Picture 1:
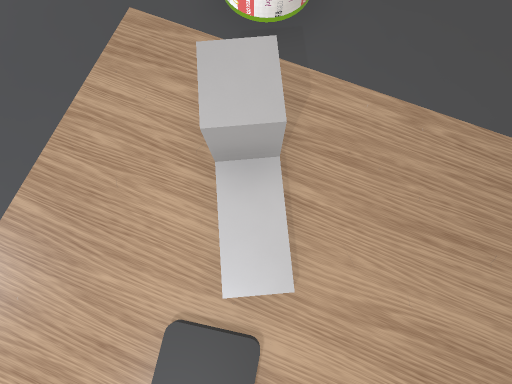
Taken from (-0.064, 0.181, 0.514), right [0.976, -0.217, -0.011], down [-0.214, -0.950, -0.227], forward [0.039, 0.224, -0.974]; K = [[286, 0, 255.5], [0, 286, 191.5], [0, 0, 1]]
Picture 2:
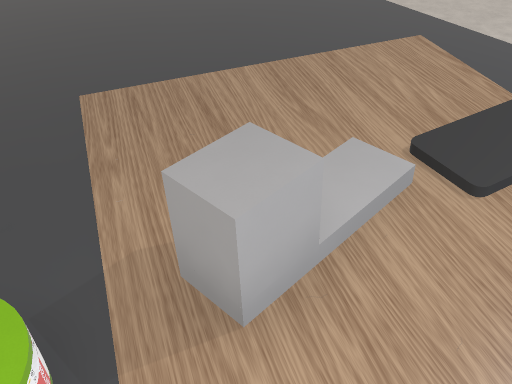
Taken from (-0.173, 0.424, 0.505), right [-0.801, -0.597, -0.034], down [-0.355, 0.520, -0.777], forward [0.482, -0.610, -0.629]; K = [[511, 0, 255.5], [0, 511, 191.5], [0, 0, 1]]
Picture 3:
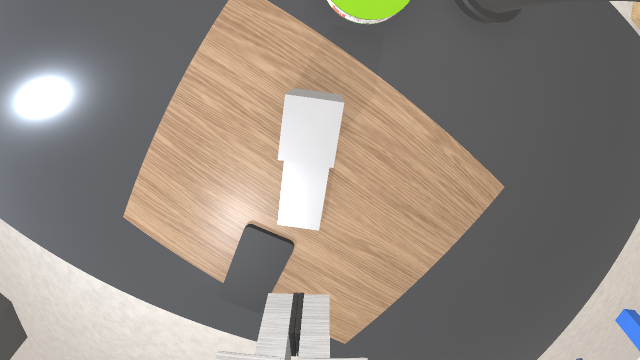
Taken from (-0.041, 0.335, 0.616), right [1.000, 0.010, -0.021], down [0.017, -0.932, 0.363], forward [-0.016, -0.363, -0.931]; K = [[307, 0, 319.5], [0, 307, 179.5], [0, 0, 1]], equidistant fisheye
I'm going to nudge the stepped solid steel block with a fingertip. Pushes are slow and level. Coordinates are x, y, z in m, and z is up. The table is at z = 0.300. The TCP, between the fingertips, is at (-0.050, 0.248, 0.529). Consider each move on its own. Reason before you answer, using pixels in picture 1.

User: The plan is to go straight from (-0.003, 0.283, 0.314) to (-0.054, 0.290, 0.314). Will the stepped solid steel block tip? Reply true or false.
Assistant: Center of mass: (245, 141)
Path: (308, 107) to (241, 113)
The push is 0.014 m up, and the edge of the base is 0.027 m past the center of mass.
Tipping takes table friction over about 1.9, and most tables have less.
Answer: false

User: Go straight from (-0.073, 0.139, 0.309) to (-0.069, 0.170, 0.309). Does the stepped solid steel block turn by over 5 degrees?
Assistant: Center of mass: (245, 141)
Path: (260, 324) to (256, 276)
Looking along the push, its line passes 0.001 m left of the center of mass.
That leaves almost no lever to turn it.
Answer: No.
